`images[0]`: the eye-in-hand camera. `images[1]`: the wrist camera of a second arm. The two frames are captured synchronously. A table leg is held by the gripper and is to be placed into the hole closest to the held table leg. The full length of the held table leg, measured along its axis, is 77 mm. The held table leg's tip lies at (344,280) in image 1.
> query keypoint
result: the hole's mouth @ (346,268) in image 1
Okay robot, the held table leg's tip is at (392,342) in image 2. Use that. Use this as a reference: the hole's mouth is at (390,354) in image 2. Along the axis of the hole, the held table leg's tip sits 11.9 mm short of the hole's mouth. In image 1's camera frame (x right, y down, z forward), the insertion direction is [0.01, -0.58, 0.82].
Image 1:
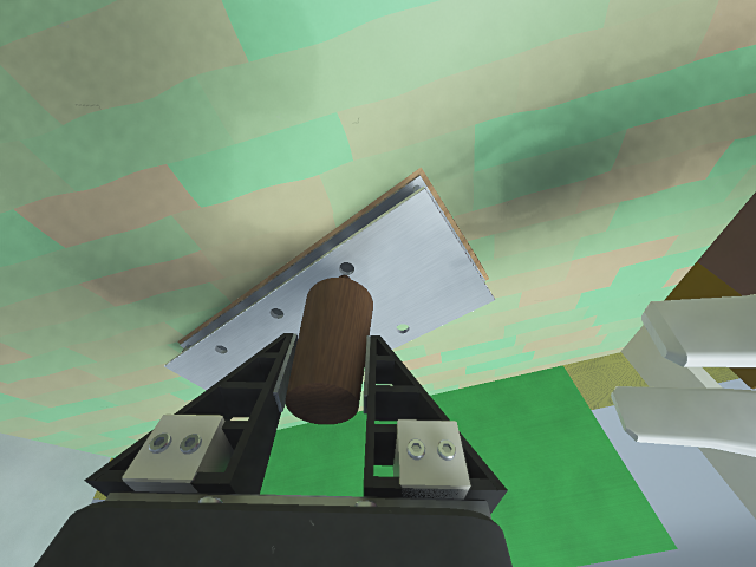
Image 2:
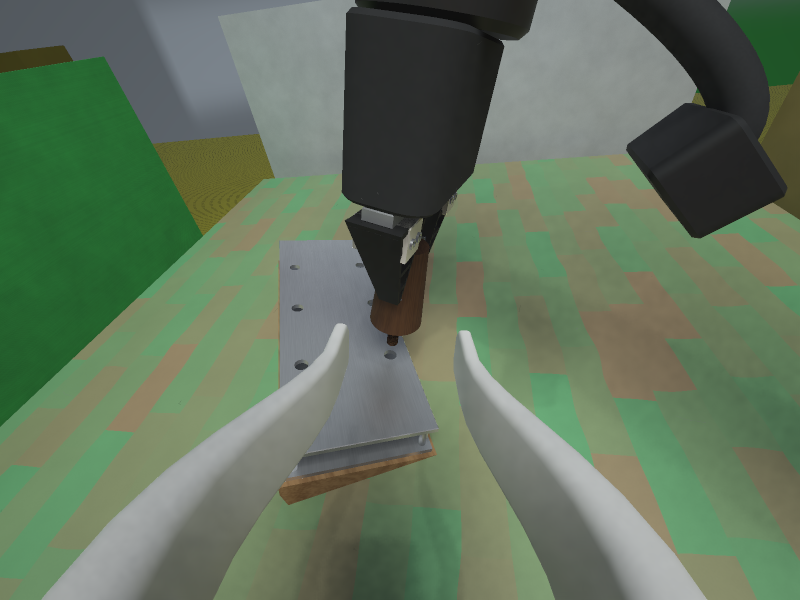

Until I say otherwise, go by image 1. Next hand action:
It's lined up and straight, so push it straight in.
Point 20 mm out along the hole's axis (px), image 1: (343,288)
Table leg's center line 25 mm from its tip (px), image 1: (339,308)
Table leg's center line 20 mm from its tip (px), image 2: (395,320)
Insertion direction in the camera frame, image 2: [-0.13, 0.79, 0.59]
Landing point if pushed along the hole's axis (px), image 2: (390,354)
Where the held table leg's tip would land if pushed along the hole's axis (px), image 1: (346,268)
